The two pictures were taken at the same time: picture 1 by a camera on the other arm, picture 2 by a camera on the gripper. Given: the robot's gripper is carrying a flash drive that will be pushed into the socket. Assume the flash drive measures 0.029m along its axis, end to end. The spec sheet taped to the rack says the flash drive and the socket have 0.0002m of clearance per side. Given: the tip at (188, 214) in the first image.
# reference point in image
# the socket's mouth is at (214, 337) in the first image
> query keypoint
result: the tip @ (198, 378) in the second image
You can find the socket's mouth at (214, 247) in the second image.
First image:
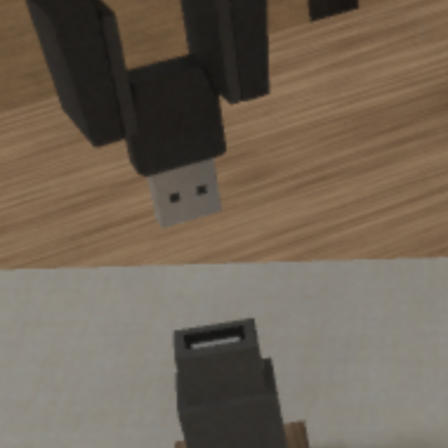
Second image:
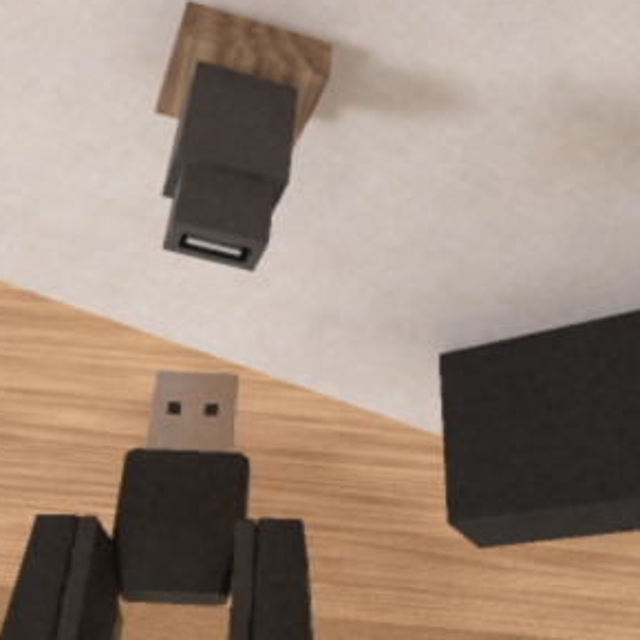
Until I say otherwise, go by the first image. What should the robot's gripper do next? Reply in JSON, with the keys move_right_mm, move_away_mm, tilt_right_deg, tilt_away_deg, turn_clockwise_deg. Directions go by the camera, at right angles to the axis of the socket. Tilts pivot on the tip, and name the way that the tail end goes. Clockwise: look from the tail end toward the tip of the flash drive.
{"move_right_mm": -0.3, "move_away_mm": -4.5, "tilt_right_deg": -2, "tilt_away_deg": 0, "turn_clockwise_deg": 17}
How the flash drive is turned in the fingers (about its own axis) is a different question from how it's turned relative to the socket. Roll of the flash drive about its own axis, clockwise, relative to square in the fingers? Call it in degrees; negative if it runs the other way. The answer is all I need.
4
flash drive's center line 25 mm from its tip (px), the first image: (167, 91)
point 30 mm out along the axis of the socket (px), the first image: (186, 210)
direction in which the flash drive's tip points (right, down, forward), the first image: [0.04, 0.70, 0.71]
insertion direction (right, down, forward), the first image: [0.08, 0.70, 0.71]
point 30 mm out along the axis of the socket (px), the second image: (187, 414)
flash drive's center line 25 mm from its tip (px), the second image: (177, 561)
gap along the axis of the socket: 26 mm
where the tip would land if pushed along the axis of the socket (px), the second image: (221, 233)
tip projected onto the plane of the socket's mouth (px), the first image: (213, 323)
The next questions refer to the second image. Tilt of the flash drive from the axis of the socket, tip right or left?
left
